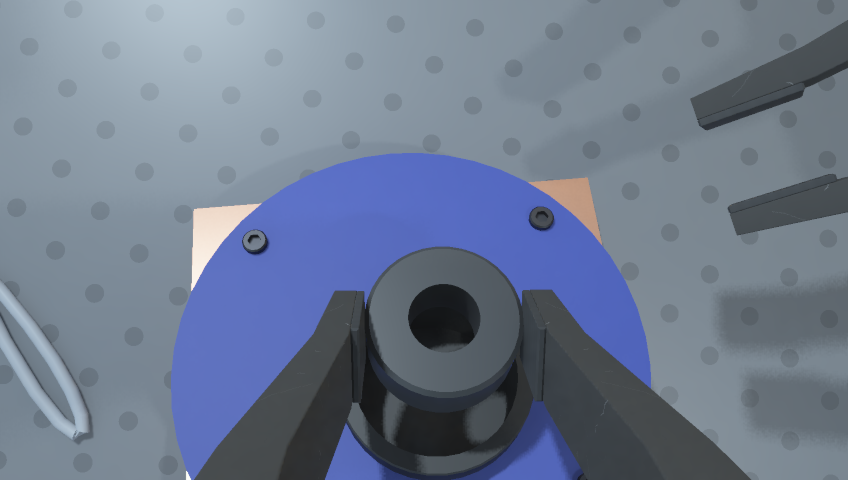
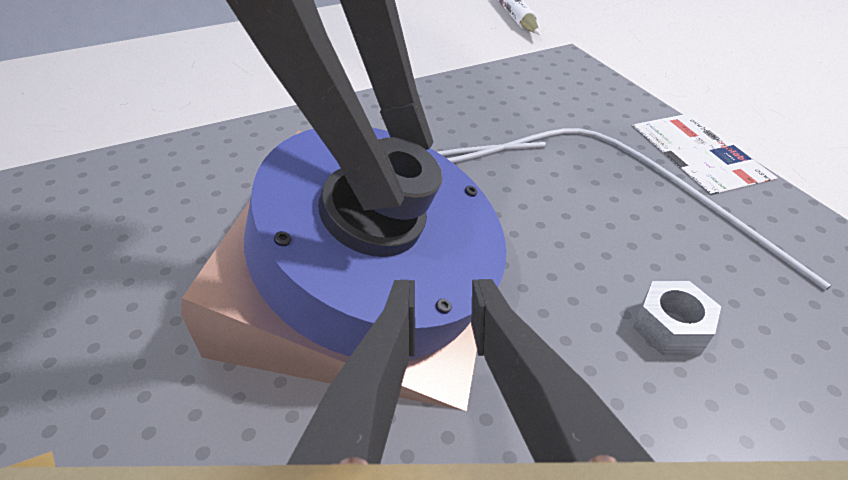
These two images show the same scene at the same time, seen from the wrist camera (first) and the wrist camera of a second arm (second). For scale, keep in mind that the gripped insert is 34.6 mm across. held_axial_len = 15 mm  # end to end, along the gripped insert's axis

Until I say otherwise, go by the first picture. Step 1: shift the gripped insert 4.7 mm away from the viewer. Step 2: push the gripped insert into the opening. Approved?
Not yet. That move goes the wrong way. Shift the gripped insert 4.7 mm toward the viewer. Then slide it straight in.

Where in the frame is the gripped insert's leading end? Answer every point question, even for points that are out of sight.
[441, 338]

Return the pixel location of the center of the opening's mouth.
[435, 372]

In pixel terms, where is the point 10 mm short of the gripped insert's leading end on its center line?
[443, 324]

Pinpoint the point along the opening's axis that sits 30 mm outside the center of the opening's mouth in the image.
[440, 333]

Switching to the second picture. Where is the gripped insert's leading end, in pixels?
[393, 188]

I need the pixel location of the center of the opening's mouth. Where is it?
[376, 202]

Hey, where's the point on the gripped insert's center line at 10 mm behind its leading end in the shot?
[400, 172]

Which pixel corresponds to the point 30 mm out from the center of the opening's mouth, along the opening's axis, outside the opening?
[397, 152]

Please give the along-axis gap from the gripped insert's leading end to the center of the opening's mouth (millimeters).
12.7 mm

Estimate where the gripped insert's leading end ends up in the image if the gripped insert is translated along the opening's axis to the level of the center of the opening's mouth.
[384, 208]

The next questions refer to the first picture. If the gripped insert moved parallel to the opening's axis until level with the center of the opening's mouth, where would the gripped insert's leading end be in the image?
[439, 354]
